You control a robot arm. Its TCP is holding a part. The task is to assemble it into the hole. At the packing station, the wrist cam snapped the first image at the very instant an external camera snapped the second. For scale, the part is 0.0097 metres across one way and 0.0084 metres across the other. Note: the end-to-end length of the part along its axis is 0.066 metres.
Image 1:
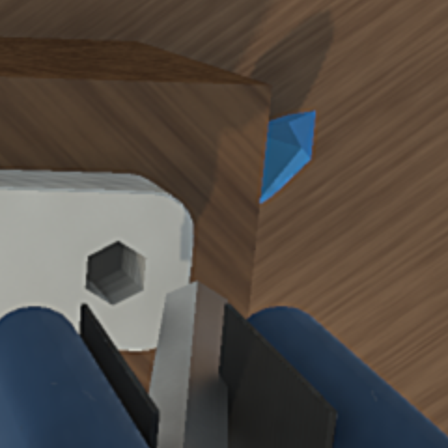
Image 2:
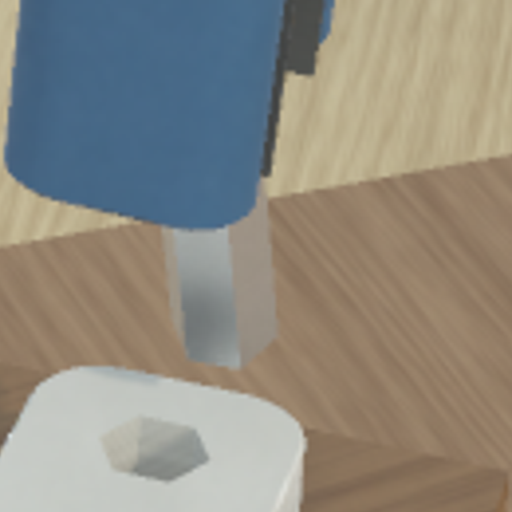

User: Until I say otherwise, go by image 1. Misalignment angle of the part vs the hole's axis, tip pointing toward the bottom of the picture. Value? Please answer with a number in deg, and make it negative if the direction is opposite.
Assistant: 1.5
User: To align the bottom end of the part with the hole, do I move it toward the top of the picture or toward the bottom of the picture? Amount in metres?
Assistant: 0.004 m up
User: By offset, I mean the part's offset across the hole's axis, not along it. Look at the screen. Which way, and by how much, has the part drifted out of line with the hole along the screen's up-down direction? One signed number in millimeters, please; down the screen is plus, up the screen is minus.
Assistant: +4 mm
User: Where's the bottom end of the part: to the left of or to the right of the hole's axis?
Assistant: Right
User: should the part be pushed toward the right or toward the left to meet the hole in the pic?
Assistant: toward the left
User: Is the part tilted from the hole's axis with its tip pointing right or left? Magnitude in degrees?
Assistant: 20.5° right
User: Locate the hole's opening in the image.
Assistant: [115, 273]
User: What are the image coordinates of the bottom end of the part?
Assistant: [195, 311]
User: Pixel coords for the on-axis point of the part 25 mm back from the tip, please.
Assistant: [191, 365]
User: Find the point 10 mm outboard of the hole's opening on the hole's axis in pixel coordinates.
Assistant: [135, 293]
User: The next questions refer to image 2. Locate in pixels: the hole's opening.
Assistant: [154, 448]
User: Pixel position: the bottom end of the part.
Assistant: [224, 331]
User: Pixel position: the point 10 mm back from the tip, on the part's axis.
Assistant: [218, 264]
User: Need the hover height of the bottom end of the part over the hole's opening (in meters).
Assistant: 0.007
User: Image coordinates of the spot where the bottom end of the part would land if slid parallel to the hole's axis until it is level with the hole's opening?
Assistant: [220, 396]
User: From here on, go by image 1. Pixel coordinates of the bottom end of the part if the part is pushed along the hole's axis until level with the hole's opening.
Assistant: [179, 296]
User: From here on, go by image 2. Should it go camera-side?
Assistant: Yes.
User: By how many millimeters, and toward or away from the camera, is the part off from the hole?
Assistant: 9 mm away from the camera.
